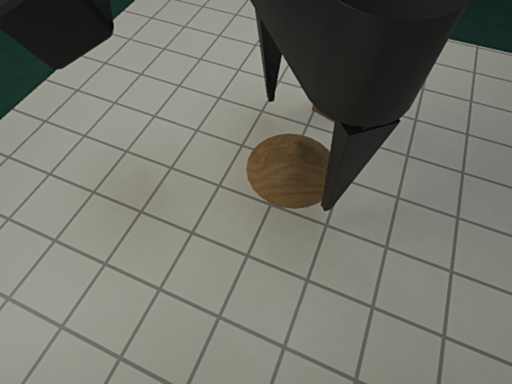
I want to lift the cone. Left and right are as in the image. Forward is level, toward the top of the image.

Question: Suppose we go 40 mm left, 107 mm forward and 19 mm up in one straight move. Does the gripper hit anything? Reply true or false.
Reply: true
